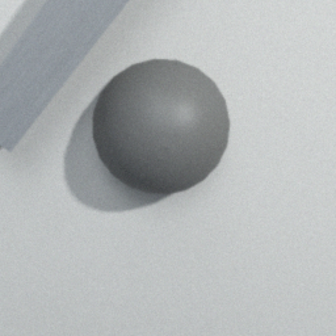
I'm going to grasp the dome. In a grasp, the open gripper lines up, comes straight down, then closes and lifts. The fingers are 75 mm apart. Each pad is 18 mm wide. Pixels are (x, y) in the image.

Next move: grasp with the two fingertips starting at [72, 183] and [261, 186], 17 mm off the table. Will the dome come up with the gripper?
No
